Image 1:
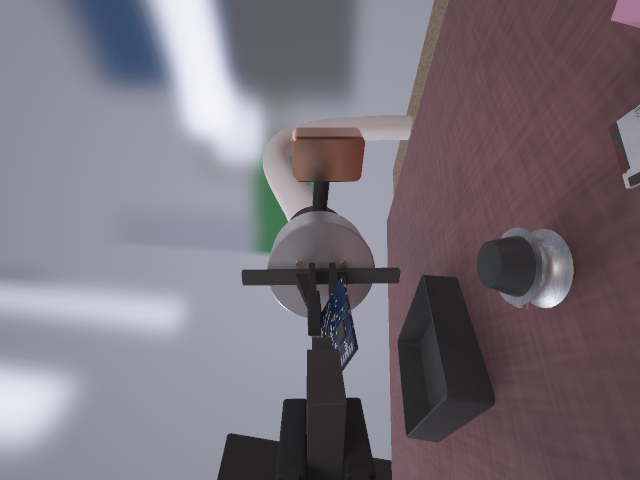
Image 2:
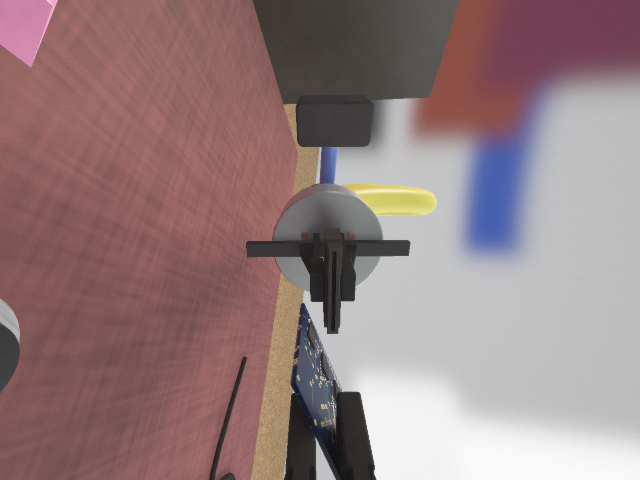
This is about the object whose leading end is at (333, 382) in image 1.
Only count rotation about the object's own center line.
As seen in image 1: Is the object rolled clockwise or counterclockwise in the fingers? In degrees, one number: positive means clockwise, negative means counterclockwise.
+21.4
